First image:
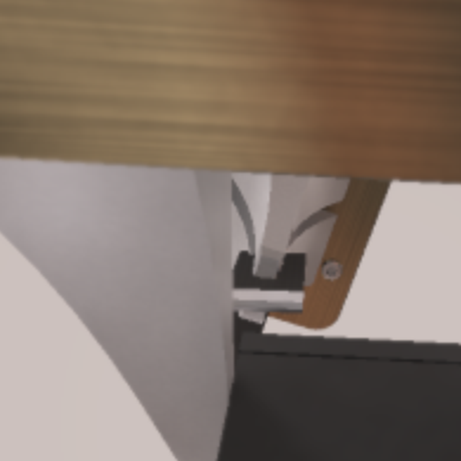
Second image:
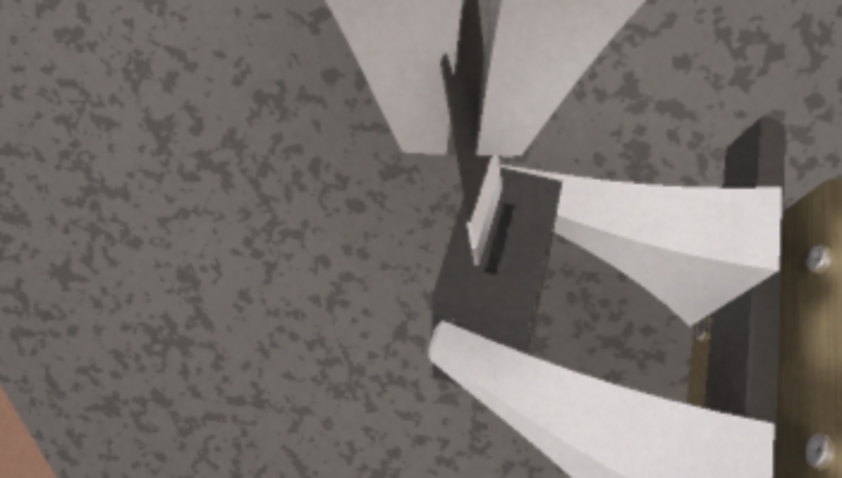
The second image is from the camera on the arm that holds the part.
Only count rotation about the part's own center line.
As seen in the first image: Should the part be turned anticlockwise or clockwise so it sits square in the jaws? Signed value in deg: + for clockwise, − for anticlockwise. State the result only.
+16
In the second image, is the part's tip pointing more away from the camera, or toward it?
away
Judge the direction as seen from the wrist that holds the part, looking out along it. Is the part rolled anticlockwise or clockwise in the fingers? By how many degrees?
clockwise, 16 degrees
